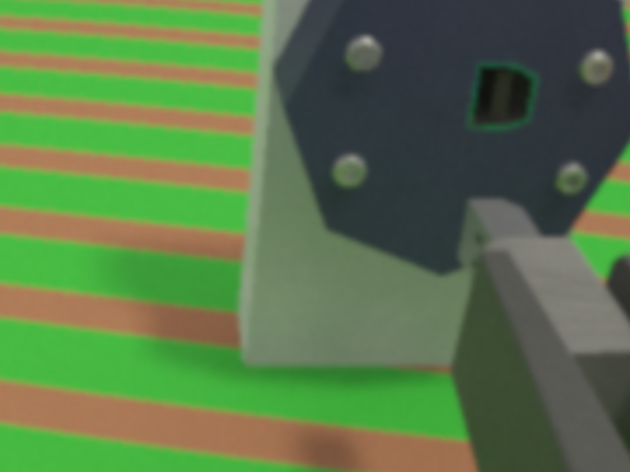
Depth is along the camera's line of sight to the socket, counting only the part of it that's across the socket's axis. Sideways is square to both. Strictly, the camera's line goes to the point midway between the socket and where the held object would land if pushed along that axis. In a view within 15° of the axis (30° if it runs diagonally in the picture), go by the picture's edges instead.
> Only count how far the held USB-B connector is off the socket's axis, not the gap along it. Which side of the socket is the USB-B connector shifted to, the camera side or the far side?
The far side, 5.3 mm.
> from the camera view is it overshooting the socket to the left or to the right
to the left
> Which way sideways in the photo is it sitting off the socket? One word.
left
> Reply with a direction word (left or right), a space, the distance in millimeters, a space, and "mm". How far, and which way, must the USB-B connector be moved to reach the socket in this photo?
right 9.9 mm
